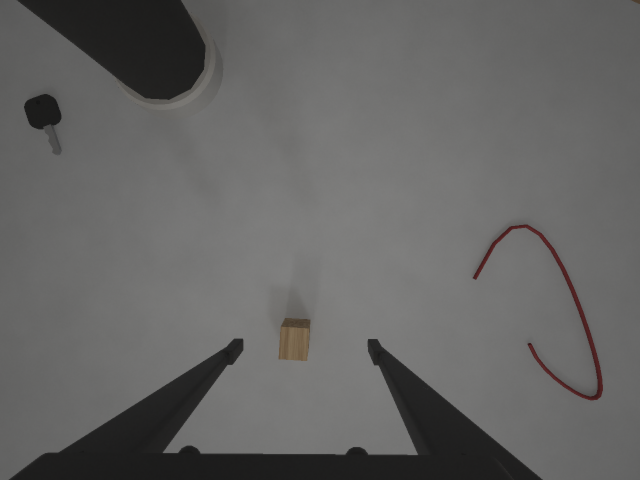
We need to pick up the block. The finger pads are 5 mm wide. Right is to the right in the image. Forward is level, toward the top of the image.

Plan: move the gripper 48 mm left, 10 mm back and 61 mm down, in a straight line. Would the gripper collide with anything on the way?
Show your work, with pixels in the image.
Path of the gripper's tip: (305, 344) to (252, 328)
Height above the table: 79 mm to 17 mm
After 70 mm, a finger hits the block at (303, 333).
Answer: Yes

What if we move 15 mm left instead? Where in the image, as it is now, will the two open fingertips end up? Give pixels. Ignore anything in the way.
(217, 344) and (341, 344)

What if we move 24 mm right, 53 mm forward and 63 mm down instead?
(294, 252) and (382, 252)
